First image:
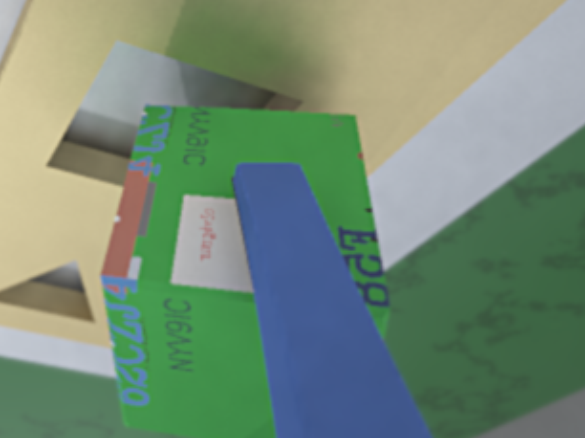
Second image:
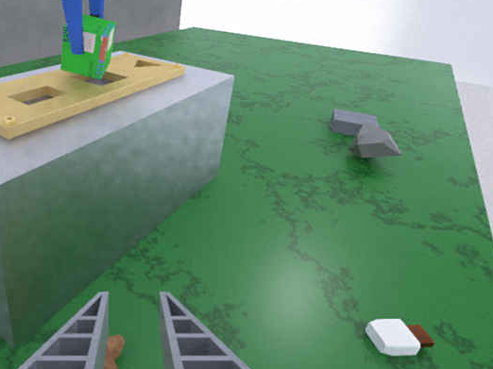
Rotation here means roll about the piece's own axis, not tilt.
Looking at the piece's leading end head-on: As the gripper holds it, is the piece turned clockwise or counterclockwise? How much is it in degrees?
clockwise, 7°
